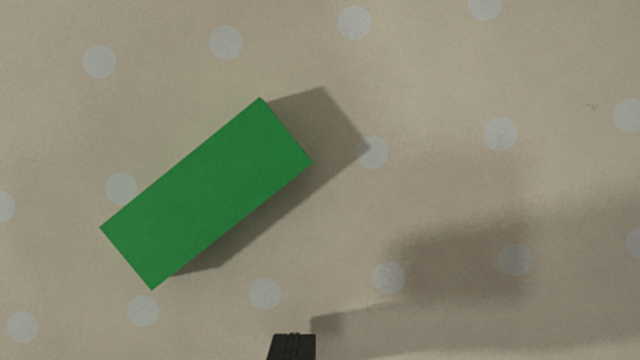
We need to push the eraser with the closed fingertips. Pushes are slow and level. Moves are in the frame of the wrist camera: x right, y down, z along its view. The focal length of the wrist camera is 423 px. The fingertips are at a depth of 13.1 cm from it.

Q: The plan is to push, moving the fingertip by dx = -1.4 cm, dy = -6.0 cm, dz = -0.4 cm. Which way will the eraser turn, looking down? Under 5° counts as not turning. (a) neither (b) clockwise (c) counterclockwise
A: c
